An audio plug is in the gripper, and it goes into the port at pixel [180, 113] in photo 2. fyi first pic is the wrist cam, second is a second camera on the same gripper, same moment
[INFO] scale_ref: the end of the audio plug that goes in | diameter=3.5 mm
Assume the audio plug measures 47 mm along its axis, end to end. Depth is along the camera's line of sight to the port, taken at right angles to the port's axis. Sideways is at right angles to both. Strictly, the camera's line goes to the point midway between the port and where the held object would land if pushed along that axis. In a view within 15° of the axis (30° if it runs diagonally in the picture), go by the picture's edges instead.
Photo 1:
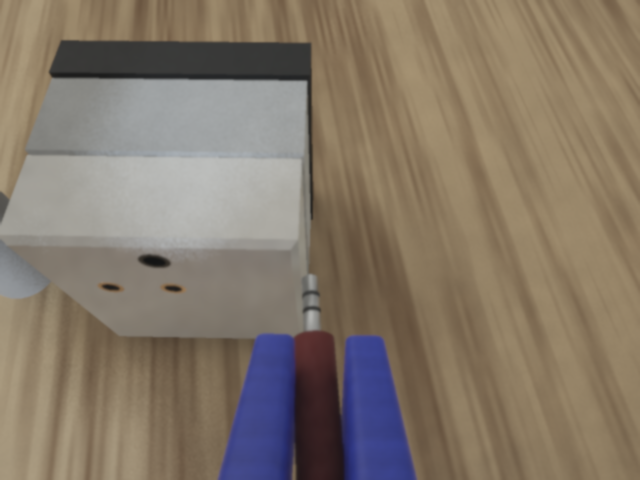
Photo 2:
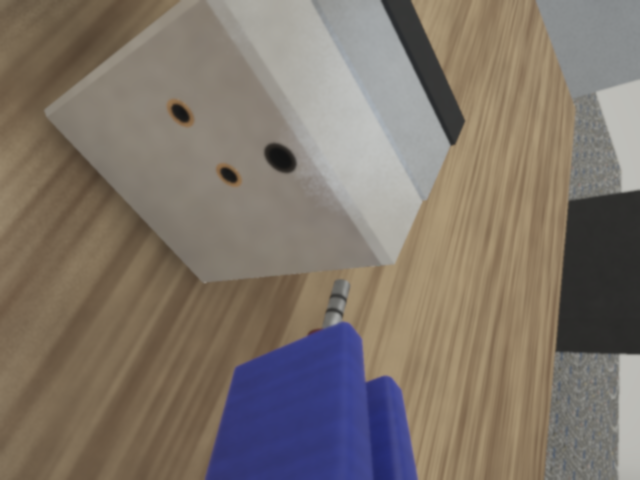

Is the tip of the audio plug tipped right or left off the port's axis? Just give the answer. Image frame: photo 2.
left
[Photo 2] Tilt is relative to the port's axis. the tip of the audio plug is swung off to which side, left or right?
left
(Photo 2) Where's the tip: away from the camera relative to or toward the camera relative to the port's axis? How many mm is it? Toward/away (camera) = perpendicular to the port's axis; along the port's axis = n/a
away, 12.4 mm
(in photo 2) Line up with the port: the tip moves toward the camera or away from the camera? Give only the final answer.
toward
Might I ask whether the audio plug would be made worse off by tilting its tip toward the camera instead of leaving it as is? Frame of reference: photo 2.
No
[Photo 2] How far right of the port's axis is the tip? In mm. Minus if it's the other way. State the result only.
42.9
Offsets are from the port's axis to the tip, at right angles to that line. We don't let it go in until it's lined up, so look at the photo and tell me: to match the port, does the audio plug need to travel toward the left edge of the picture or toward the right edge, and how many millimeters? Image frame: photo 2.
Toward the left edge, 42.9 mm
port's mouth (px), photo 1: (111, 287)
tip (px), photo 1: (310, 277)
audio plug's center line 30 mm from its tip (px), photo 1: (318, 428)
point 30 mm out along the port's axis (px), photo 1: (76, 433)
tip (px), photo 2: (342, 282)
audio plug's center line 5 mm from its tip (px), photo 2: (337, 302)
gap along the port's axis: 0.4 mm
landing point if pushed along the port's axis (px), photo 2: (343, 281)
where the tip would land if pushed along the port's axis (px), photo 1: (310, 275)
